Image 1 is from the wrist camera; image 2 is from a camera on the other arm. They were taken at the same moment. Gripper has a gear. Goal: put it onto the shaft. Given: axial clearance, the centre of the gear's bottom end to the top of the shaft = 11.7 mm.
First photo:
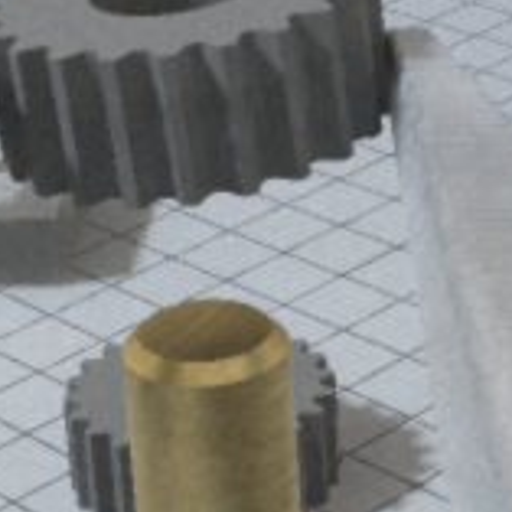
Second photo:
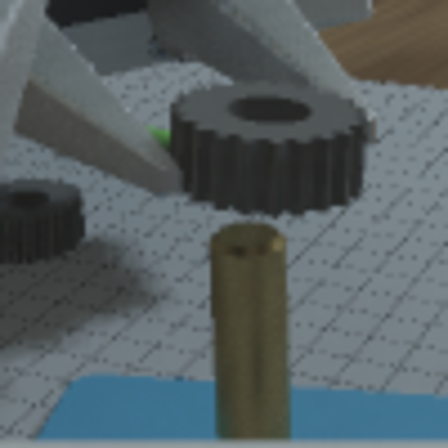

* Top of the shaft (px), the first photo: (204, 329)
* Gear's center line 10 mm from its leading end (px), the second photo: (268, 114)
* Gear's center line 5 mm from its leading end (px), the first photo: (187, 59)
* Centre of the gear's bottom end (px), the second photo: (265, 180)
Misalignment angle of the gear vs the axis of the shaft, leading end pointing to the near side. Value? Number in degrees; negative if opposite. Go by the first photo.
+1.1
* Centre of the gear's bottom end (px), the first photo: (198, 125)
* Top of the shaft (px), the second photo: (247, 233)
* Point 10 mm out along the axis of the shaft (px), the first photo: (194, 199)
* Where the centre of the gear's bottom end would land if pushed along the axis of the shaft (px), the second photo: (267, 255)
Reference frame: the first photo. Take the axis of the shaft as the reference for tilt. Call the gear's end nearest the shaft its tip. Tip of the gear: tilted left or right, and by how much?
Right by 4.6°
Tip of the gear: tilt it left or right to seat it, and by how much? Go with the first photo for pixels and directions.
Left by 4.6°
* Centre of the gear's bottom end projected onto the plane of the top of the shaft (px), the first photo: (209, 272)
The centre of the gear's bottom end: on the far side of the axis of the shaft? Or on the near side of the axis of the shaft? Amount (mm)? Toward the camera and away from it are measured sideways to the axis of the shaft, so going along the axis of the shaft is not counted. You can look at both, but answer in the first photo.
Far side, 9 mm
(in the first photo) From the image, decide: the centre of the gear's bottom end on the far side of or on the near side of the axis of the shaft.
Far side
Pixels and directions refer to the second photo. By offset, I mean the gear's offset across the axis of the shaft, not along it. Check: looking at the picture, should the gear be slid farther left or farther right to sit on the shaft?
Farther left
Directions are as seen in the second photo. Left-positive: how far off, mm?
-3 mm
